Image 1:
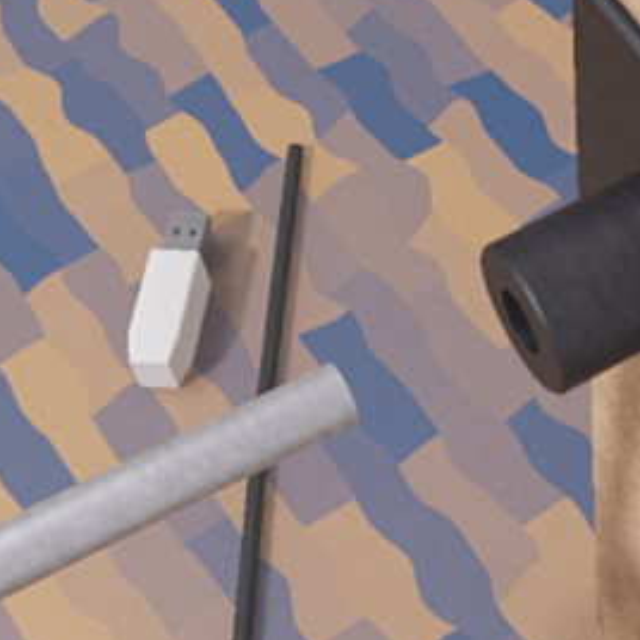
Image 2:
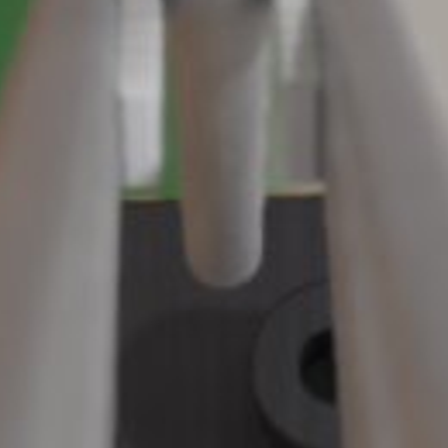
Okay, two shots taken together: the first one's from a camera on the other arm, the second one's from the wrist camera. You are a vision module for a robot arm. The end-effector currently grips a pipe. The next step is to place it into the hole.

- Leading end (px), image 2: x=223, y=250
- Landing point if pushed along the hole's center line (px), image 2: x=232, y=289
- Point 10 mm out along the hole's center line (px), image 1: x=432, y=367
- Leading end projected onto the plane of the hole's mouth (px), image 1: x=488, y=318
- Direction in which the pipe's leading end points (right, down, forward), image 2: [0.04, 0.35, 0.93]
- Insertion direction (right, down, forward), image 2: [0.08, 0.36, 0.93]
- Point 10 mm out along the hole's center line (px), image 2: x=335, y=347

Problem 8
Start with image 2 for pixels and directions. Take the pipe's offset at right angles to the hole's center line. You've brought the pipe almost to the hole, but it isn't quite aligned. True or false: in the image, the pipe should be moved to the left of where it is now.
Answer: False

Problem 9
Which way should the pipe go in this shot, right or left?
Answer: It should go right.
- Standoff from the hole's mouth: 17.3 mm

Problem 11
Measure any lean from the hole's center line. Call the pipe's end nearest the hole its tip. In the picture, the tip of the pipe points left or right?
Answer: left

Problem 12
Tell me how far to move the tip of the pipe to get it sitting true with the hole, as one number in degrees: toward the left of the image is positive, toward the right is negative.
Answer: -3°
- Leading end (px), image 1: x=343, y=392

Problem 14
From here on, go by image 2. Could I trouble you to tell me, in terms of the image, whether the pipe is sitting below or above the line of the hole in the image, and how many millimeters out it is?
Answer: Above, 7.6 mm
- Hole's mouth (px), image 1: x=519, y=322
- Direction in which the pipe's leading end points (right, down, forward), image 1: [0.85, -0.41, 0.33]
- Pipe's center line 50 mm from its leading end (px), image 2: x=219, y=104
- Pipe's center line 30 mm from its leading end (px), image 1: x=70, y=526
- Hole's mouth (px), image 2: x=336, y=365

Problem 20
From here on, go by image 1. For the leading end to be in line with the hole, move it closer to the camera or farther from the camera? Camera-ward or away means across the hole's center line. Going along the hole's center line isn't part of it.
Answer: Closer

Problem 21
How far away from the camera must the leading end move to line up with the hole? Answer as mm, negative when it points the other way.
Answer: -12.3
